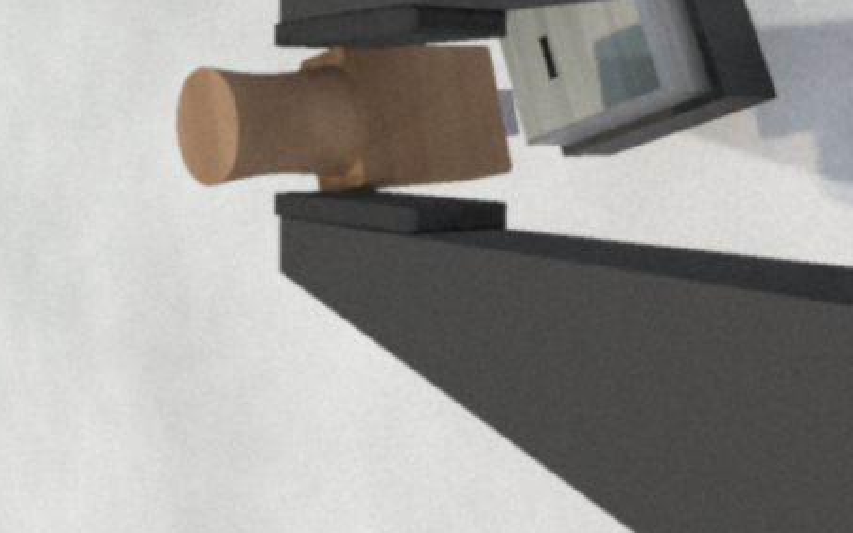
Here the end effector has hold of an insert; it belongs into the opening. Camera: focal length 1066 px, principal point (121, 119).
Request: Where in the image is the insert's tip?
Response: (512, 112)
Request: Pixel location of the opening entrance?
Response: (548, 57)
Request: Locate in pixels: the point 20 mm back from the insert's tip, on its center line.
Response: (372, 119)
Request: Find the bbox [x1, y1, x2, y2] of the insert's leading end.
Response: [504, 88, 520, 136]
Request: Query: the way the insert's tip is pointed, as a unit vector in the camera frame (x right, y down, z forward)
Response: [0.88, -0.03, 0.48]
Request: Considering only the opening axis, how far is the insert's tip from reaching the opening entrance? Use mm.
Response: 10.9 mm
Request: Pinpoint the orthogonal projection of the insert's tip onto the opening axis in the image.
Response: (479, 55)
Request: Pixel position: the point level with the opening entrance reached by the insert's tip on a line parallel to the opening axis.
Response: (582, 112)
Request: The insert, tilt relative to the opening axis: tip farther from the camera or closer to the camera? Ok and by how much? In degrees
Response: 1° farther
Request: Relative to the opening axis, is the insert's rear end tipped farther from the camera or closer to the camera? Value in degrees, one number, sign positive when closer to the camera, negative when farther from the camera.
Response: 1
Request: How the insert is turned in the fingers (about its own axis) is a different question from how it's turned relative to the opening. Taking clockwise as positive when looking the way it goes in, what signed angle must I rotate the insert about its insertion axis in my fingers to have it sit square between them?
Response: 12°
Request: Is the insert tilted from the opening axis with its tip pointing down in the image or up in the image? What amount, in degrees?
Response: 2° up
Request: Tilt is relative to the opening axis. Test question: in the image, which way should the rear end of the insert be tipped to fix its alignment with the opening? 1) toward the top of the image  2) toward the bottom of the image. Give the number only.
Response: 1
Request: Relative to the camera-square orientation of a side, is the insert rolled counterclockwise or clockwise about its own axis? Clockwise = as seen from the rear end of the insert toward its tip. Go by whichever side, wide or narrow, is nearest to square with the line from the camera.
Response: counterclockwise
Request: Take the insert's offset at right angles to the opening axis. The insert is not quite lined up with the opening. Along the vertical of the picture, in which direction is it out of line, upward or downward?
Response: Downward
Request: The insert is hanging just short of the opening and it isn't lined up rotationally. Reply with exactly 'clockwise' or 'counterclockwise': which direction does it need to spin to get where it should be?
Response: counterclockwise
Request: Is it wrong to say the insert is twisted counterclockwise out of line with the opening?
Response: Yes
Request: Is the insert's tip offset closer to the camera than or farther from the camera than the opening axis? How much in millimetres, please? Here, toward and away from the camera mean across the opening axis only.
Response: 5.0 mm closer
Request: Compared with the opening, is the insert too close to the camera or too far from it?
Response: Too close
